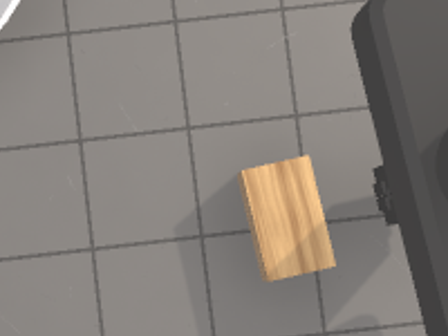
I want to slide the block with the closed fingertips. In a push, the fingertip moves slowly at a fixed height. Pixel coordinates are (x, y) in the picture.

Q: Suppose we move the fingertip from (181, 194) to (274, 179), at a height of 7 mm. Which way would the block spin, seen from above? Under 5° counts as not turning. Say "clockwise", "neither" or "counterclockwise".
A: clockwise

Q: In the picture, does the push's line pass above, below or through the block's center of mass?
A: Above it

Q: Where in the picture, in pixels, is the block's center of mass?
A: (285, 219)
